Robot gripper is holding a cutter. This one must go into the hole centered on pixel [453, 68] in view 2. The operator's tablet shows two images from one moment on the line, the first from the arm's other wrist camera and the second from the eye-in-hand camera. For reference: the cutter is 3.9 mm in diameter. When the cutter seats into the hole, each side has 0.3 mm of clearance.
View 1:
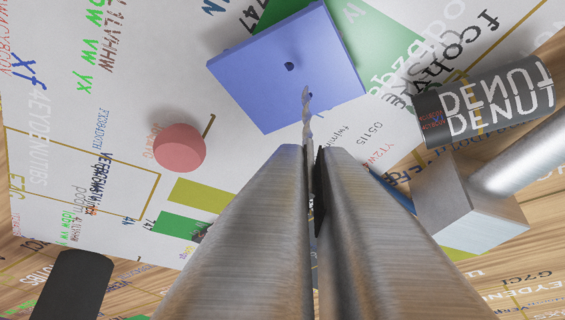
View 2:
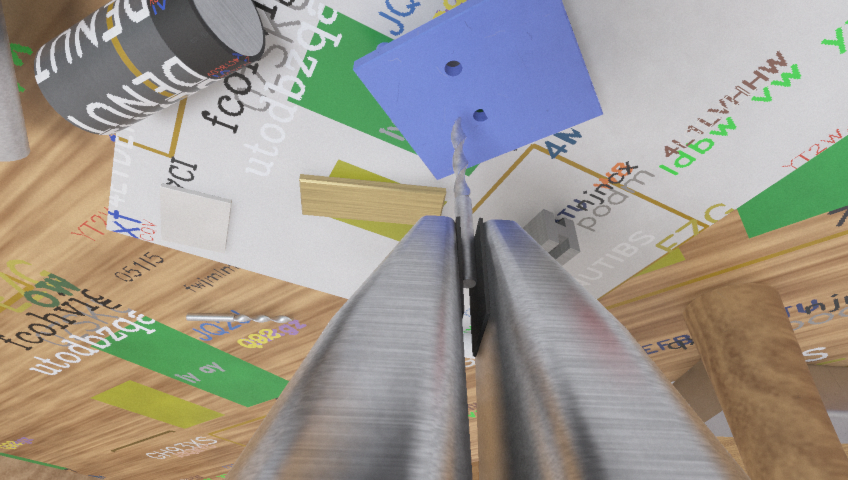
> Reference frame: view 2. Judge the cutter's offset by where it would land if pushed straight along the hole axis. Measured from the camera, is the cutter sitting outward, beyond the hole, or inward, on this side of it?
Outward
